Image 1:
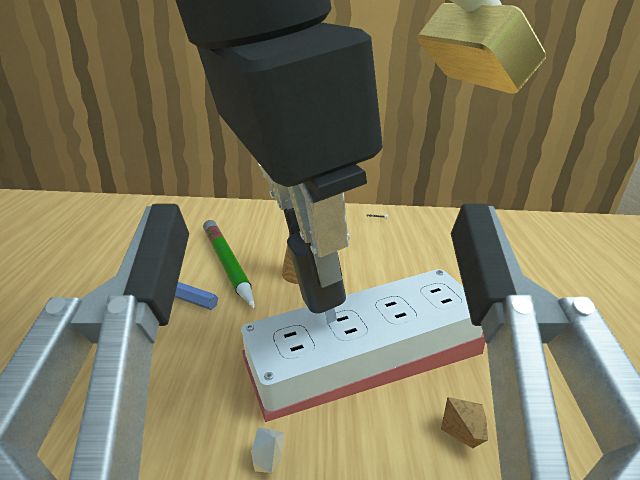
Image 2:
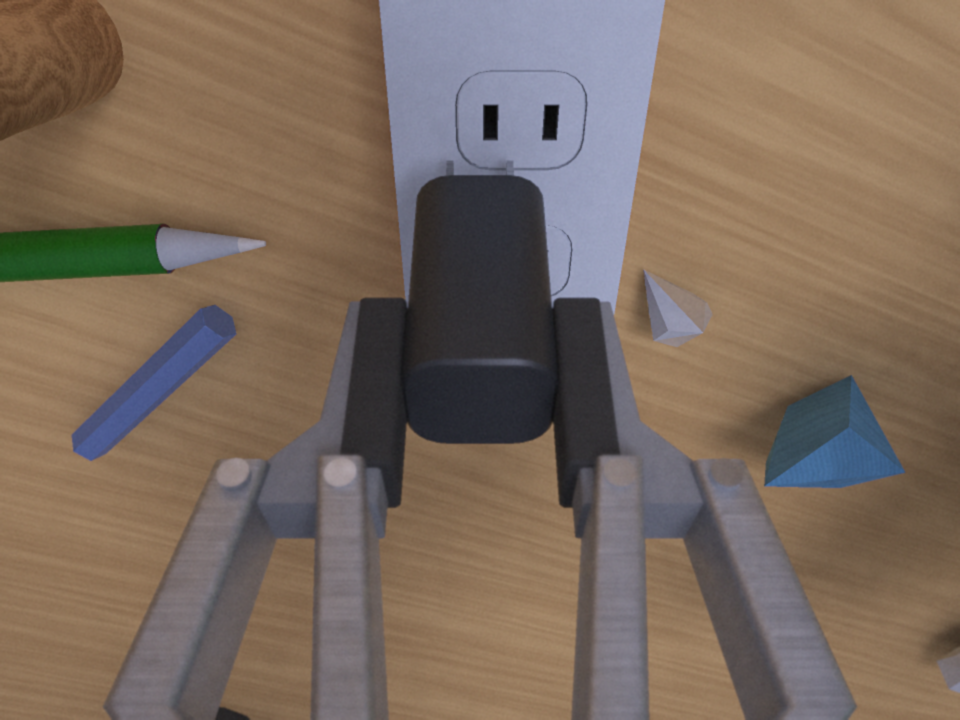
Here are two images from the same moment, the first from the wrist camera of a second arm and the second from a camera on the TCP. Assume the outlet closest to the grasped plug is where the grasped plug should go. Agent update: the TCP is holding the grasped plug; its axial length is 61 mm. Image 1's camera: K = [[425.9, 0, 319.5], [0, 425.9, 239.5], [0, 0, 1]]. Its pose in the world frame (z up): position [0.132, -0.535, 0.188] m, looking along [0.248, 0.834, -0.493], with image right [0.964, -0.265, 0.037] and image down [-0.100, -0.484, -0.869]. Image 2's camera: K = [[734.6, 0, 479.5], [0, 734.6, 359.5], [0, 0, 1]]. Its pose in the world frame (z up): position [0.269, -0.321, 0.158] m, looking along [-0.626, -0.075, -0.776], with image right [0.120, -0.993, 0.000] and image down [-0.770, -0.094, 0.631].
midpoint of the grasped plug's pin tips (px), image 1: [328, 315]
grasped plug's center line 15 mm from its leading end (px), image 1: [324, 298]
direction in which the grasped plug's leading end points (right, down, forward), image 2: [0.00, -0.80, 0.61]
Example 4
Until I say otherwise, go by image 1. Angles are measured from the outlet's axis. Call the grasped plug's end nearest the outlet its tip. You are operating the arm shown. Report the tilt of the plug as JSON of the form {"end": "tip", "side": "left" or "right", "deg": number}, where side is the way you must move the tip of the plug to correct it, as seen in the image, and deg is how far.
{"end": "tip", "side": "left", "deg": 9}
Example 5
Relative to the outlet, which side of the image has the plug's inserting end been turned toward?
Right
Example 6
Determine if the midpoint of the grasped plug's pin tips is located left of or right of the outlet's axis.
left
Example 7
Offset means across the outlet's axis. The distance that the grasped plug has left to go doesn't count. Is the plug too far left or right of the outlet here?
left
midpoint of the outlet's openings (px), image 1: [346, 324]
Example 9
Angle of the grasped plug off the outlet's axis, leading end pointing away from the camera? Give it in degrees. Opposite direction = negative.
4
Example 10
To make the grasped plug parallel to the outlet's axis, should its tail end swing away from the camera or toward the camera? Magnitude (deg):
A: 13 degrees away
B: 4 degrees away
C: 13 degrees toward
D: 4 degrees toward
B
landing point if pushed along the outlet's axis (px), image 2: [480, 162]
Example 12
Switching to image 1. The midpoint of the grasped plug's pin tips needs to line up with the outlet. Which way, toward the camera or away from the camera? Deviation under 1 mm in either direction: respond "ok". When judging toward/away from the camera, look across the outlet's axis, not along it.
toward
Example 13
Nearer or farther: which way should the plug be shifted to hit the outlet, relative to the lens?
Nearer
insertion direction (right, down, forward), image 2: [0.00, -0.68, 0.73]
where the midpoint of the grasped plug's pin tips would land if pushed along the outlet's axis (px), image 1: [328, 320]
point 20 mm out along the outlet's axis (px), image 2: [524, 169]
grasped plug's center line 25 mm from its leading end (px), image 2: [480, 252]
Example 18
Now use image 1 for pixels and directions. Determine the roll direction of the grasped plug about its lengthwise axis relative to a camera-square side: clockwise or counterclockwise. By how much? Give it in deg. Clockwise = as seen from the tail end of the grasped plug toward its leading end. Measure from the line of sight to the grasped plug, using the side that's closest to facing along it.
counterclockwise, 14 degrees
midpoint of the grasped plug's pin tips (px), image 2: [480, 171]
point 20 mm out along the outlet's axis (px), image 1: [346, 300]
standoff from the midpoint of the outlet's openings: 4.1 mm
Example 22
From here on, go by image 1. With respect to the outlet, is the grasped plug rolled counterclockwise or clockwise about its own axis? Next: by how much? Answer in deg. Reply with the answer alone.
0 degrees
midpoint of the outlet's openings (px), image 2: [520, 122]
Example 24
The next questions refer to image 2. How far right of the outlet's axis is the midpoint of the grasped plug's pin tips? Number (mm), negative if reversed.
-9.1
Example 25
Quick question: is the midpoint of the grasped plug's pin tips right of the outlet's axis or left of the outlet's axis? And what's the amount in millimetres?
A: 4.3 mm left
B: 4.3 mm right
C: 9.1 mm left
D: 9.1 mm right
C
